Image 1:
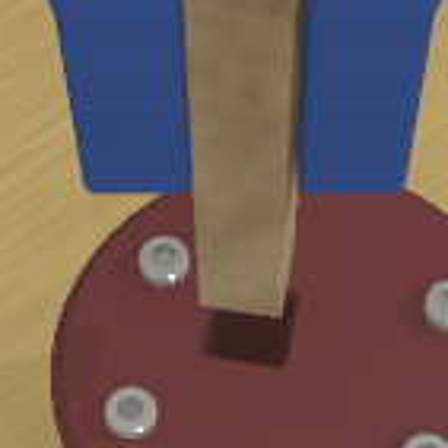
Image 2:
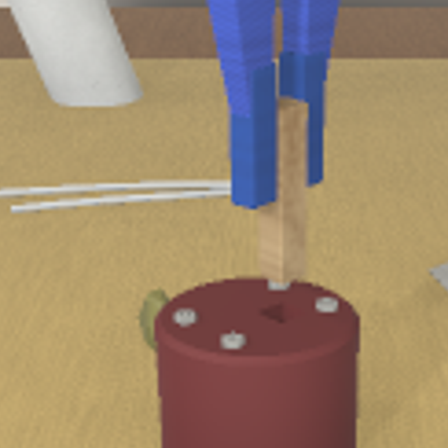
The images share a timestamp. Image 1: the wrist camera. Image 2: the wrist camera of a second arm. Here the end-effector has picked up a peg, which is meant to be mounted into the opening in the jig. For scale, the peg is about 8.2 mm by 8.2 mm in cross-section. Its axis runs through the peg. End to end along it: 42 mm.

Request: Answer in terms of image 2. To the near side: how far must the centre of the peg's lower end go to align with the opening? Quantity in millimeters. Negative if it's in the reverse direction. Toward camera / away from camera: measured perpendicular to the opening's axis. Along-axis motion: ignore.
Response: 0.3

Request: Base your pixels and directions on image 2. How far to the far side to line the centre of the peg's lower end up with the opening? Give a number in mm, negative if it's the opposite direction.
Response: -0.3

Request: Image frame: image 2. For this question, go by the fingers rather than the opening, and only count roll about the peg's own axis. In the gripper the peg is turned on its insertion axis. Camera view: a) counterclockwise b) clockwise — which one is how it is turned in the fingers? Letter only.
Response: b

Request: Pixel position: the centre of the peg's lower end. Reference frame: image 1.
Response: [246, 275]

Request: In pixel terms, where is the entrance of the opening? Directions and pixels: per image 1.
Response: [249, 323]

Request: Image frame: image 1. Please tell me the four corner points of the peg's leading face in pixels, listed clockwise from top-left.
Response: [213, 233], [294, 245], [280, 318], [198, 305]

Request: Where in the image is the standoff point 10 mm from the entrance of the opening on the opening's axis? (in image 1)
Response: [250, 272]

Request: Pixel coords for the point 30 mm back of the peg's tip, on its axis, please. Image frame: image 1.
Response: [247, 73]

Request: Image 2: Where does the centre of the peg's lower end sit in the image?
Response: [282, 275]

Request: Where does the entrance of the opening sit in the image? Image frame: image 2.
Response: [282, 312]

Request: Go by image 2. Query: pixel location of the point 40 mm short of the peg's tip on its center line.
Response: [282, 110]

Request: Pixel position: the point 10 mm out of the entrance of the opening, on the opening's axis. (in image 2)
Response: [282, 274]

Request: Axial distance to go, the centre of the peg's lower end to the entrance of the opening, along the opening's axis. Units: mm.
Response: 9.6 mm

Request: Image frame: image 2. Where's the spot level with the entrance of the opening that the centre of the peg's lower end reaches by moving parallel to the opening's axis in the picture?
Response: [283, 311]

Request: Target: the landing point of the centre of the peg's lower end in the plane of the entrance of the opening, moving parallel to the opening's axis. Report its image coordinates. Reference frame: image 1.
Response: [246, 323]

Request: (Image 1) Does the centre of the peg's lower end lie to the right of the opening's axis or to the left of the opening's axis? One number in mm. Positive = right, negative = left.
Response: -0.3
